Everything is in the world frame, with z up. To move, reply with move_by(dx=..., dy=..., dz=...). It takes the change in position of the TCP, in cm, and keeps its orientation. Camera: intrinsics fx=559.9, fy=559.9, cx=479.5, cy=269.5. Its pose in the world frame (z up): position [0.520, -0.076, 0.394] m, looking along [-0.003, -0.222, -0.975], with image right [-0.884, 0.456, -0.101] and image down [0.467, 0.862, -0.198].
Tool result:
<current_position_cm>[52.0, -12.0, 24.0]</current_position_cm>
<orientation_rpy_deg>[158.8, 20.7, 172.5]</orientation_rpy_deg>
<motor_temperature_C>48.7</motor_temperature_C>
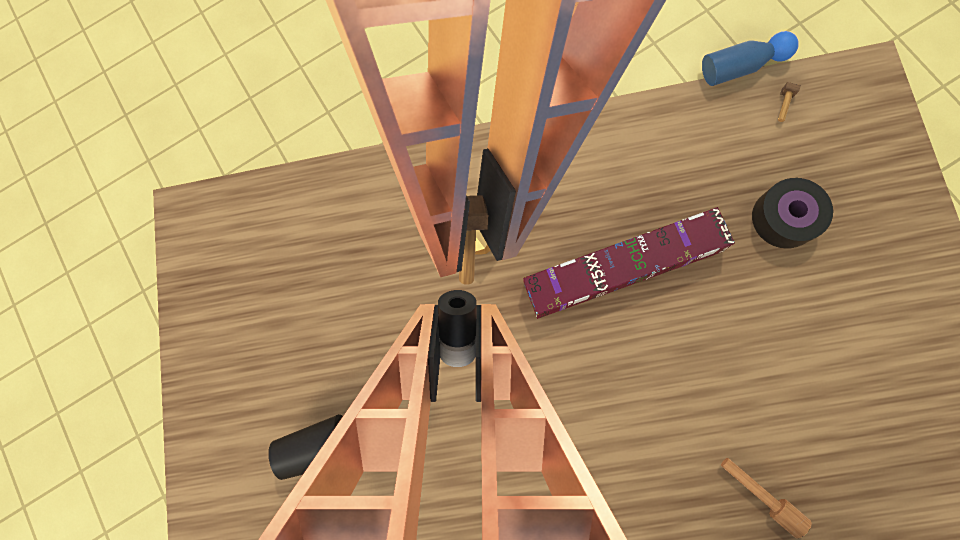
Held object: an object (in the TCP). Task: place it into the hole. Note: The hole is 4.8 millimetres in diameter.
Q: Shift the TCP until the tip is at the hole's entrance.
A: move_by(dx=0.6, dy=0.4, dz=-0.2)

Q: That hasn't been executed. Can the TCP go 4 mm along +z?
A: move_by(dx=0.0, dy=0.0, dz=0.4)

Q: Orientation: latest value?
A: [158.8, 20.7, 172.5]
